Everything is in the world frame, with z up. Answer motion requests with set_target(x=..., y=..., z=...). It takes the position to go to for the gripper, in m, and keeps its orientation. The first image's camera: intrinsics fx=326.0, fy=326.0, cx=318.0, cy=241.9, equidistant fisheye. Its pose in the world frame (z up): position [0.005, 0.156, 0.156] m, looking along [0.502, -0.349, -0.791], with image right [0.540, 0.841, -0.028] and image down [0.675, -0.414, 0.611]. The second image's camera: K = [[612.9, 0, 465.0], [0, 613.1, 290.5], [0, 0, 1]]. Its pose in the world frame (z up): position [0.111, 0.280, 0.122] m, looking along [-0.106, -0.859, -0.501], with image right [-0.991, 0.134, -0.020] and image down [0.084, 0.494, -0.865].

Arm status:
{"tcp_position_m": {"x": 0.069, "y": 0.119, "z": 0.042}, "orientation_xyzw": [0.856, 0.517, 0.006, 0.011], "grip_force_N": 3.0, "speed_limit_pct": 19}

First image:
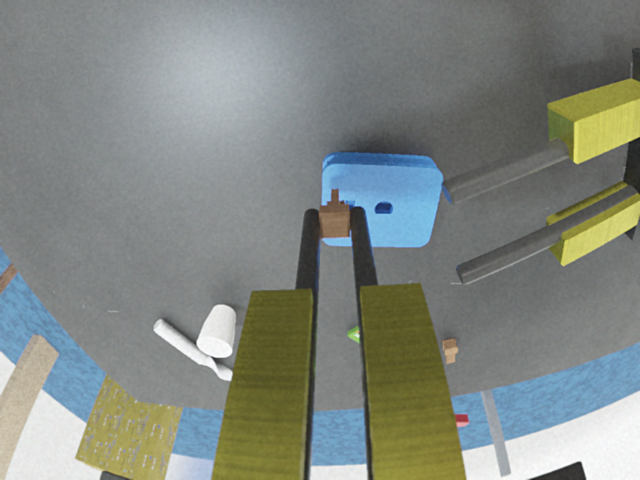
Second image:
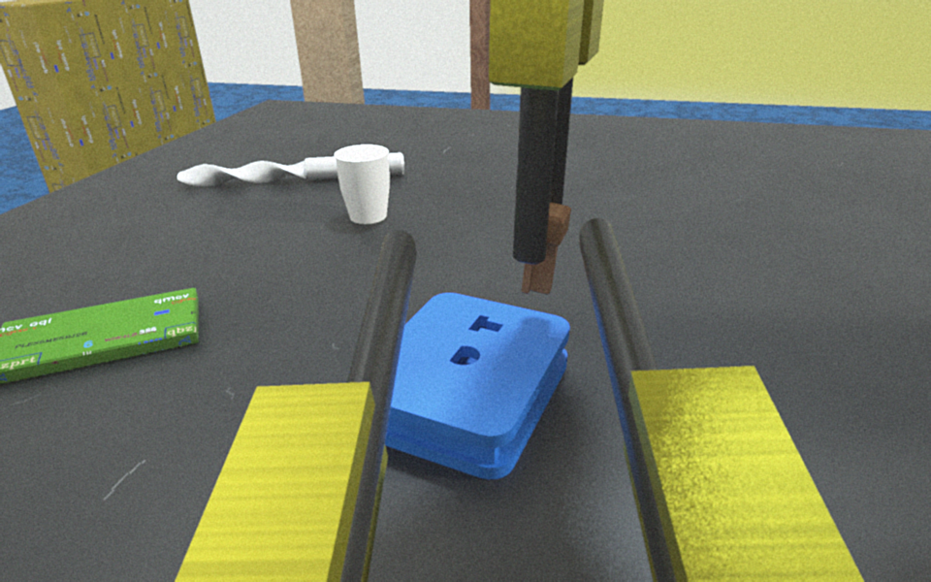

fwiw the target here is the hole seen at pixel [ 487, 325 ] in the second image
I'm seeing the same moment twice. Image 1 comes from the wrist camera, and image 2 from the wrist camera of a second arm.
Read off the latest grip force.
3.0 N
